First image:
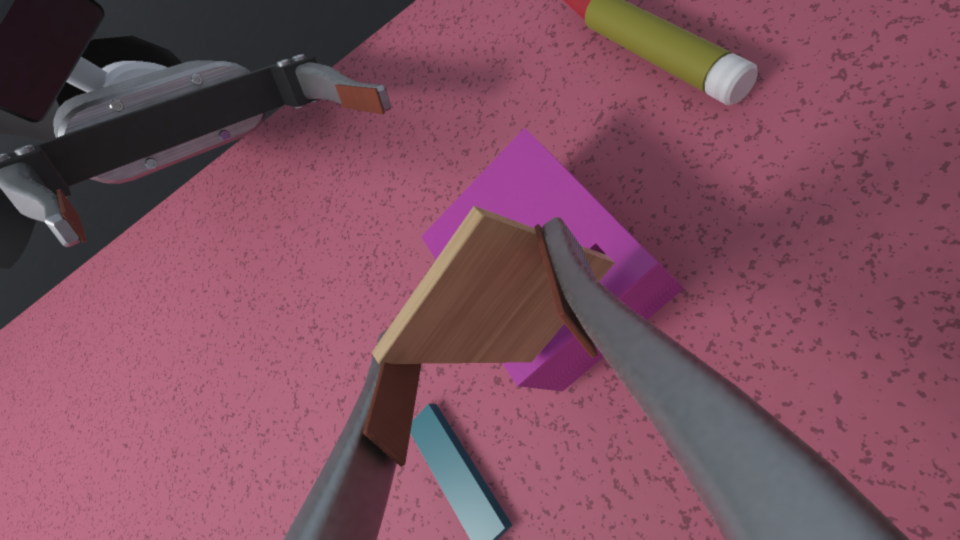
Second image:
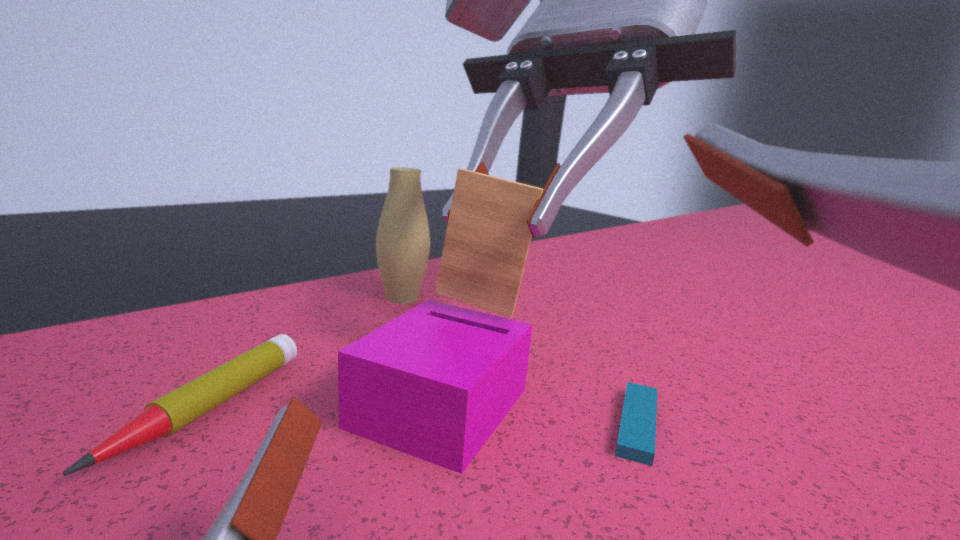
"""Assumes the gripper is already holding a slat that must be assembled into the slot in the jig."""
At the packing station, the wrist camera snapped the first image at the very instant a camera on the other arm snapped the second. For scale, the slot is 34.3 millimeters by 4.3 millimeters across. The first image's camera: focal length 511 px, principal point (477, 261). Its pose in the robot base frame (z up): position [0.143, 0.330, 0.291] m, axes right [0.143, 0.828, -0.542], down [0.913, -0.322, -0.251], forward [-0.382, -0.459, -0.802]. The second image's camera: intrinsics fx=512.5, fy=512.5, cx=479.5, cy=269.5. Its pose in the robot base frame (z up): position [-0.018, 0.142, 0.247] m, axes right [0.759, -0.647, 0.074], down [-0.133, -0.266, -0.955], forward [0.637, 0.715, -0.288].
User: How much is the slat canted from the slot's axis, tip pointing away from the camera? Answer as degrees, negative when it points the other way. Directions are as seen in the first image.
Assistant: -2
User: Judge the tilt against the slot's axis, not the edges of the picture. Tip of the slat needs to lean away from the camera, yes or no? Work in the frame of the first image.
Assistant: Yes
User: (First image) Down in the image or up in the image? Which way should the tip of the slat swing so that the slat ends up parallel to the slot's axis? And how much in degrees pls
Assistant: 7 degrees down
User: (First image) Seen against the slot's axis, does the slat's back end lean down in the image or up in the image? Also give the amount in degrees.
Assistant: 7 degrees down
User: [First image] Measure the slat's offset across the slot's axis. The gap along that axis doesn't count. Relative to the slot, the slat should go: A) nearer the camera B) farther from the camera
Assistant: B
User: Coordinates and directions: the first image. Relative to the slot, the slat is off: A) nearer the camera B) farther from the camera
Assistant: A
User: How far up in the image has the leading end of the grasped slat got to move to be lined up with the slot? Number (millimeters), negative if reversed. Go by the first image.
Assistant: 2.2
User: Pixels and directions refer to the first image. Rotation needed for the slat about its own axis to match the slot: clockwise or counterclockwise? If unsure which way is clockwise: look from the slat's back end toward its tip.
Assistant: Clockwise
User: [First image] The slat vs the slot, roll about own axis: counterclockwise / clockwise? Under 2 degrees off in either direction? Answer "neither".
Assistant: Counterclockwise
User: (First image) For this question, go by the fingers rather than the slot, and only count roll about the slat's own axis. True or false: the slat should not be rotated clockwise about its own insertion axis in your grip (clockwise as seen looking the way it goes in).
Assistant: False
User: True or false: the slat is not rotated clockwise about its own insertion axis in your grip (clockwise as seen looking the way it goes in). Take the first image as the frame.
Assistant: True
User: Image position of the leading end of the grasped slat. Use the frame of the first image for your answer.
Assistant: (568, 310)
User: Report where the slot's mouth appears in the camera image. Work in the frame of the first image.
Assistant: (552, 293)
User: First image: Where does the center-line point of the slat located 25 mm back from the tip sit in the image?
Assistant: (511, 301)
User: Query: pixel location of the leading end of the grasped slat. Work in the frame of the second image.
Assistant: (473, 304)
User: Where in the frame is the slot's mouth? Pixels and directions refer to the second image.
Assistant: (466, 322)
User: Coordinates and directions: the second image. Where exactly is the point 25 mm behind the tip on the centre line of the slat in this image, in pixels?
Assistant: (485, 245)
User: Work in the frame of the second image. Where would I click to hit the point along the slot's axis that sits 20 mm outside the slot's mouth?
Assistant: (470, 273)
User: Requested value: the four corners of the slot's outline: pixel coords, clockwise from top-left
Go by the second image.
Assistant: (425, 314), (431, 311), (510, 330), (505, 334)
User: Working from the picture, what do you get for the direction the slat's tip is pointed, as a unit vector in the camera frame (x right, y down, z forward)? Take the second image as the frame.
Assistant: [-0.20, 0.93, 0.31]
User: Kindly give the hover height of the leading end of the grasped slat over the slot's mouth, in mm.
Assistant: 4.4
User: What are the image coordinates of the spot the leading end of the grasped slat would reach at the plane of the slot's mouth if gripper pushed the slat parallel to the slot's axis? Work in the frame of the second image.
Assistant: (472, 314)
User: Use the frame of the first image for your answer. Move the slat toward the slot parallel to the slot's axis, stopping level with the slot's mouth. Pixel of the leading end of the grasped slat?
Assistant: (575, 313)
